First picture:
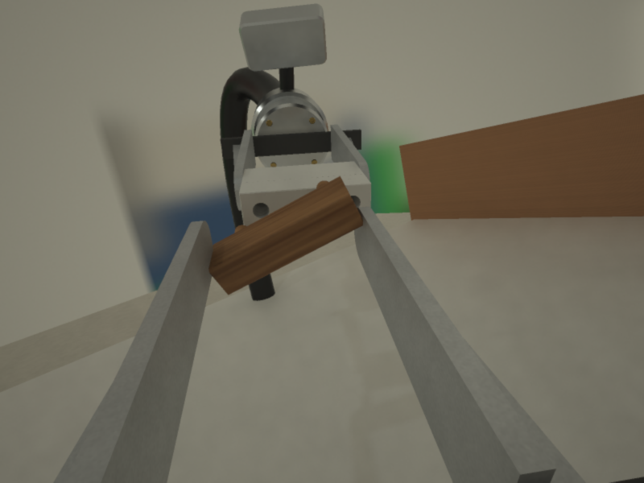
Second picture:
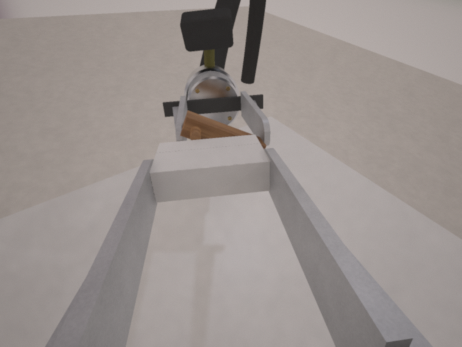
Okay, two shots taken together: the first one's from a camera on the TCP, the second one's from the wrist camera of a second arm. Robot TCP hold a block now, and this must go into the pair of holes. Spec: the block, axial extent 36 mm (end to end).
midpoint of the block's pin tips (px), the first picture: [282, 209]
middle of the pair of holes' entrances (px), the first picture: [307, 206]
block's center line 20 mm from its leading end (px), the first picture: [284, 229]
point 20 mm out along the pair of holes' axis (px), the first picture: [311, 223]
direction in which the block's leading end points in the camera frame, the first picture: [-0.12, -0.48, 0.87]
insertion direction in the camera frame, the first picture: [-0.12, -0.44, 0.89]
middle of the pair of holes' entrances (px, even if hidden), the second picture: [209, 151]
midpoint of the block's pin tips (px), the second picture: [226, 148]
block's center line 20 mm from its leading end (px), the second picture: [224, 138]
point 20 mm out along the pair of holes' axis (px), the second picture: [208, 140]
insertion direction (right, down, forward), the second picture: [0.11, 0.46, -0.88]
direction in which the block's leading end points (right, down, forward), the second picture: [0.11, 0.43, -0.90]
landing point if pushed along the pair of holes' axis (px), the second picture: [226, 149]
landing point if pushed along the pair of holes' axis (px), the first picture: [282, 208]

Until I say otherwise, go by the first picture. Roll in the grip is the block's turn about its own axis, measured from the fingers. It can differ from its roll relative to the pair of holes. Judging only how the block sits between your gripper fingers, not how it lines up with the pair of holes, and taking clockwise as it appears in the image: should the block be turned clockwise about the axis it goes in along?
Yes

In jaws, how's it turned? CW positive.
-25°

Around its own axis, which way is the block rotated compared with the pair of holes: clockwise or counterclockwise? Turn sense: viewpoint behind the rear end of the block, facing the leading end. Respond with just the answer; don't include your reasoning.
counterclockwise

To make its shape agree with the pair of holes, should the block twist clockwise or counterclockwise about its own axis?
clockwise
